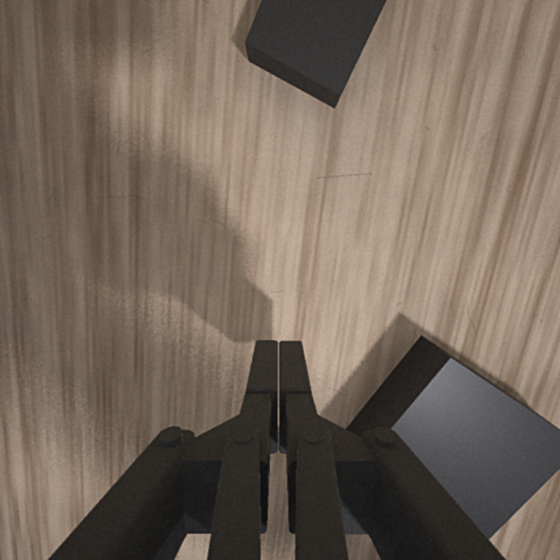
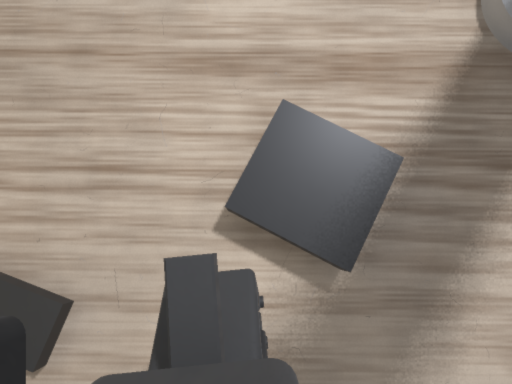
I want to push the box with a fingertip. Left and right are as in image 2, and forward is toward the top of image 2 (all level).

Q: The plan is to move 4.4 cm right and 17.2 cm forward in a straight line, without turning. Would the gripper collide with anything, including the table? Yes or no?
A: Yes
